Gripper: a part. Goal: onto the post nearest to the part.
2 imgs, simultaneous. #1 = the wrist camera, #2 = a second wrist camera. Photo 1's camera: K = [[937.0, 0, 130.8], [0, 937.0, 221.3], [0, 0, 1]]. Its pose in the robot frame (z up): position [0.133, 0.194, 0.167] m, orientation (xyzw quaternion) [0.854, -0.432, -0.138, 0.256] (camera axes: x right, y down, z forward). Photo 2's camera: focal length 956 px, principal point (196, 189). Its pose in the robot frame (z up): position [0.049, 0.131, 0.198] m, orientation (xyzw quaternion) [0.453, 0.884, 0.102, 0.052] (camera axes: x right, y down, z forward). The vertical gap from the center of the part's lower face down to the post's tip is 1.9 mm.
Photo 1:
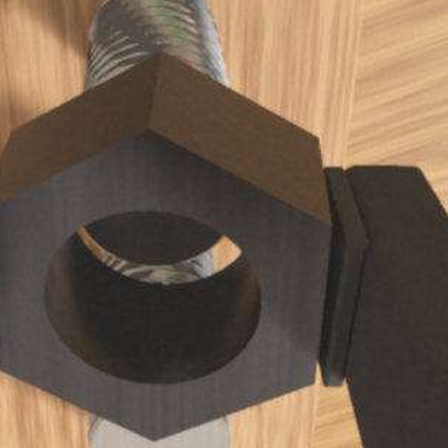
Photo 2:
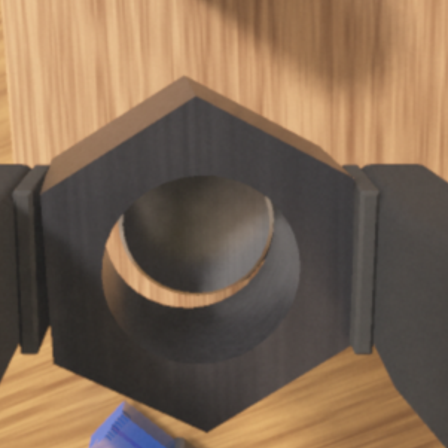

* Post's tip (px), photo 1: (156, 200)
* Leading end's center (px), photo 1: (163, 207)
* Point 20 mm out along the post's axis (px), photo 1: (157, 293)
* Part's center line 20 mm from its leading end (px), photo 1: (151, 300)
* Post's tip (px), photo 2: (195, 223)
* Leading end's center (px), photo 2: (189, 226)
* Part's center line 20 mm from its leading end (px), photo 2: (201, 271)
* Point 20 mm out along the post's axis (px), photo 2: (195, 264)
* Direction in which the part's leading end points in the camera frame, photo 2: [-0.08, -0.24, 0.97]
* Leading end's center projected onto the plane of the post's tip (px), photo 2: (189, 223)
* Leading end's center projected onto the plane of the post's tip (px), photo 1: (163, 200)

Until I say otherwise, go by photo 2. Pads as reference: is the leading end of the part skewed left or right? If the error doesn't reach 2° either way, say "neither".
Left

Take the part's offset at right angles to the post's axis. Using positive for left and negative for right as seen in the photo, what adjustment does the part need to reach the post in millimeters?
-1 mm

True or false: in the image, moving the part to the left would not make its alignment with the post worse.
False

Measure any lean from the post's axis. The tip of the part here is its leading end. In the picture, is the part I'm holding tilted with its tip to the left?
Yes

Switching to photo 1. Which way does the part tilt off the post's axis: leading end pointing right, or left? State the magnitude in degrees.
Right, 5°

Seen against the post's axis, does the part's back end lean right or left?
Left
